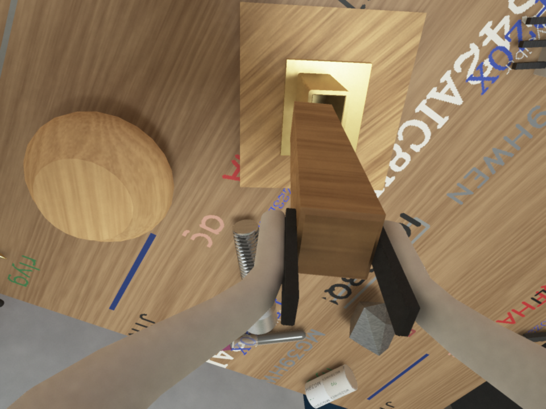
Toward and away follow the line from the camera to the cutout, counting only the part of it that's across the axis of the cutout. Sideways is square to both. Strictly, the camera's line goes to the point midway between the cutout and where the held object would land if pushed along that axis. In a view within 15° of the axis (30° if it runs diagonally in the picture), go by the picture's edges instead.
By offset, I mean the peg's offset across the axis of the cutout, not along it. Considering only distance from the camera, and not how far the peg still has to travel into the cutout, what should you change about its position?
Move it farther from the camera
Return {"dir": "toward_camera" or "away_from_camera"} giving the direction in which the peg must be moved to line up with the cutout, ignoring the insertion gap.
{"dir": "away_from_camera"}
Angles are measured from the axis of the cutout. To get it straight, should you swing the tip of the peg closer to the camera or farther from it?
closer
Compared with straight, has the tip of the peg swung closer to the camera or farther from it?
farther
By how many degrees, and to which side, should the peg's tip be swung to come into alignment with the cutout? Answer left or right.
3 degrees, left
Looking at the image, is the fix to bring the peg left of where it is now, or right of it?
The fix is to bring it right.
